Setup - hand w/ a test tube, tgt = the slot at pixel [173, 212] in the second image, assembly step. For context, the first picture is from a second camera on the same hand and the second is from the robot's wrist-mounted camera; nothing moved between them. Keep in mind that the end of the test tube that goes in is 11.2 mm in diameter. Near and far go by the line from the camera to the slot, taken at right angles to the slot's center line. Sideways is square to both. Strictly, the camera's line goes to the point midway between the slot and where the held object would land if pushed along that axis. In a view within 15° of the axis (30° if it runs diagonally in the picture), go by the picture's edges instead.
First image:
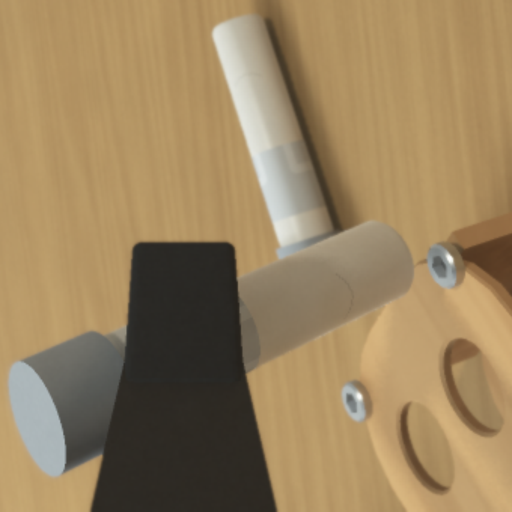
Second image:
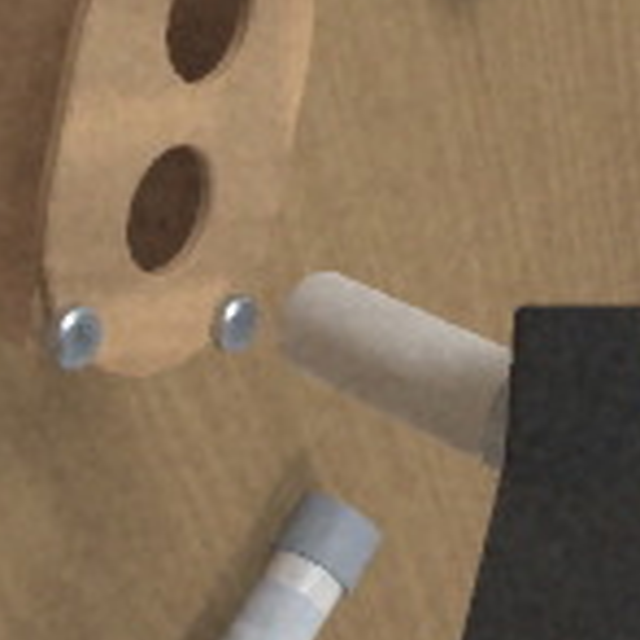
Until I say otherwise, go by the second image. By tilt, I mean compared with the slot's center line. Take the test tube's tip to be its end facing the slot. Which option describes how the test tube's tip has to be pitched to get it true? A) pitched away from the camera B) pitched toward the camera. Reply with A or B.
B
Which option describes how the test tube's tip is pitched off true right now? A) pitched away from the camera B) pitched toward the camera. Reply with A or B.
A
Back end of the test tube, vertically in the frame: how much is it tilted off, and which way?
5°, down
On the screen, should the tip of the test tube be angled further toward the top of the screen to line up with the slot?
No
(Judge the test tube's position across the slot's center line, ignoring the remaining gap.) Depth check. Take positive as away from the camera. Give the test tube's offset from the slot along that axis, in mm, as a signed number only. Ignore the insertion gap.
+19.2
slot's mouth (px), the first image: (470, 386)
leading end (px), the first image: (388, 257)
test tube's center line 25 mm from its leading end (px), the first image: (249, 320)
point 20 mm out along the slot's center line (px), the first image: (353, 433)
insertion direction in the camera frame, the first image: [0.88, -0.15, 0.44]
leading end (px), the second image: (309, 317)
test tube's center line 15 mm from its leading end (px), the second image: (416, 369)
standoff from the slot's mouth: 6.9 mm
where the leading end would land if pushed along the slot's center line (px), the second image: (257, 299)
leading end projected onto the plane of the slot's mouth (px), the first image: (427, 244)
